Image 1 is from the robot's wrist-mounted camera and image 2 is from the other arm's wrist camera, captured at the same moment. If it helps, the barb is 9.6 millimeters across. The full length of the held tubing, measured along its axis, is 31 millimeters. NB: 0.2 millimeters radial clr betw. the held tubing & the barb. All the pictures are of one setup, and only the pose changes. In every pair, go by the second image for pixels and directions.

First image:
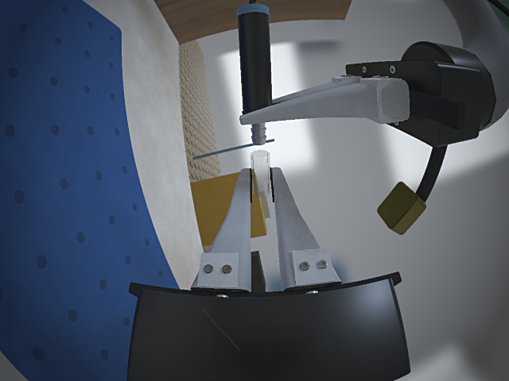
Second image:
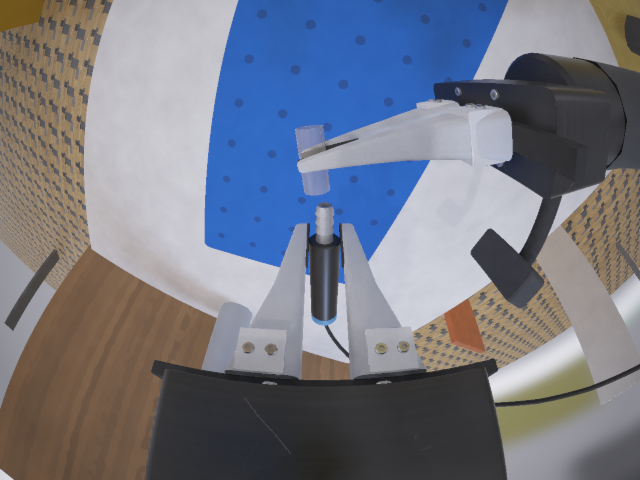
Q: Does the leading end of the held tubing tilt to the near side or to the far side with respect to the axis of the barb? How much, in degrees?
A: 0°
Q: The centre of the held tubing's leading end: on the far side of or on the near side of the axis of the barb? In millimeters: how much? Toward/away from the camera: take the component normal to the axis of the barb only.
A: 0.4 mm to the near side
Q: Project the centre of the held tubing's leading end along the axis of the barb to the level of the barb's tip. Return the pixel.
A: (317, 205)
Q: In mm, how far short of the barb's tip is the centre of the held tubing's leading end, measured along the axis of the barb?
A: 7.9 mm

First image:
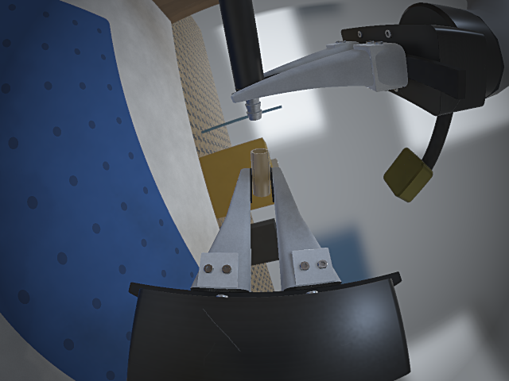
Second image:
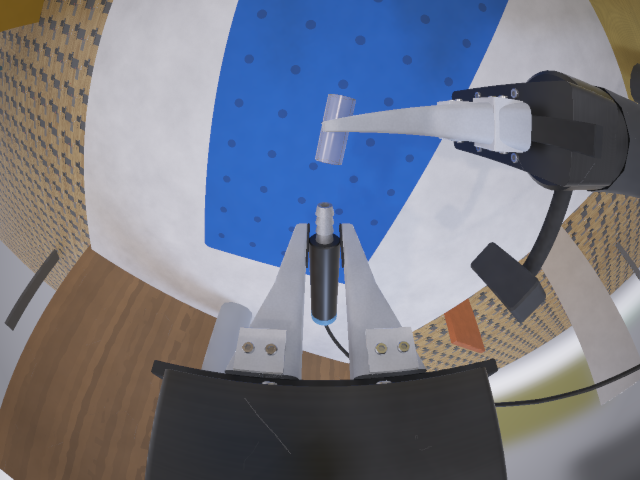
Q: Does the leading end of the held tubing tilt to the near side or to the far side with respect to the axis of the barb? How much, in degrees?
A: 6° to the near side
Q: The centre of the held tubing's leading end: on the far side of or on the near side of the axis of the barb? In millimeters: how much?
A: 0.0 mm
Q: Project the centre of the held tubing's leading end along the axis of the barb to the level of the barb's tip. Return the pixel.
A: (327, 205)
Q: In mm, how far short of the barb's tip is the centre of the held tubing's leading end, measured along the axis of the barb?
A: 22.2 mm

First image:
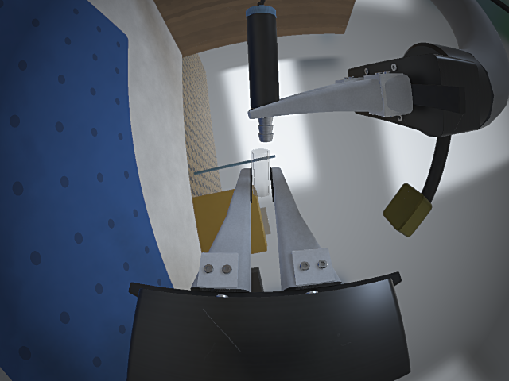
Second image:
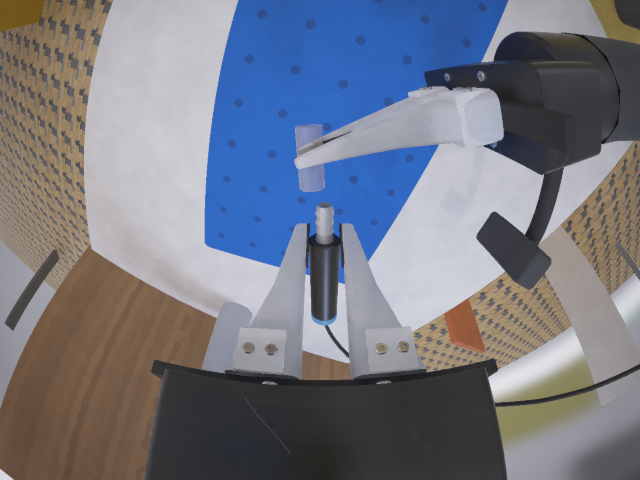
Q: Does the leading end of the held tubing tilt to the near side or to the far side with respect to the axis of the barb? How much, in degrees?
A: 0°
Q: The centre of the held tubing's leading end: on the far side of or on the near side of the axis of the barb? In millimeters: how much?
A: 3.7 mm to the far side
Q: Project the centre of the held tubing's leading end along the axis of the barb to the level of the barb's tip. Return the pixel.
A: (312, 202)
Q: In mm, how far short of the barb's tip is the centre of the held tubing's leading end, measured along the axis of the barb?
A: 7.9 mm

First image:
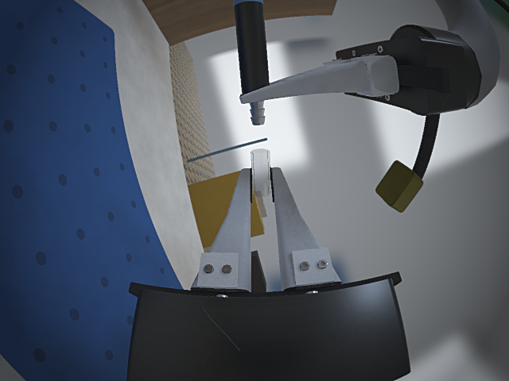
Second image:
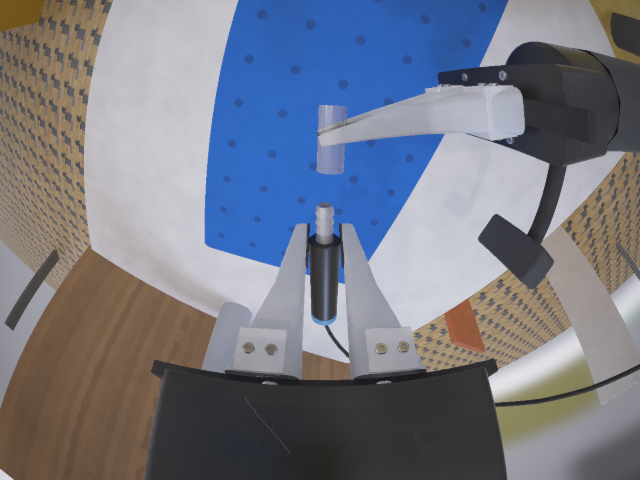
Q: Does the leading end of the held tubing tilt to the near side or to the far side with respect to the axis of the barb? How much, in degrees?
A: 2° to the near side
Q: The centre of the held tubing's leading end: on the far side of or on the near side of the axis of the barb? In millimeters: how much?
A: 0.3 mm to the far side
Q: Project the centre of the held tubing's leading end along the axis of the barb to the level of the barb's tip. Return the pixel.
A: (329, 204)
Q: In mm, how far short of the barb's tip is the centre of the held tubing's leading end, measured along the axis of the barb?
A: 17.5 mm
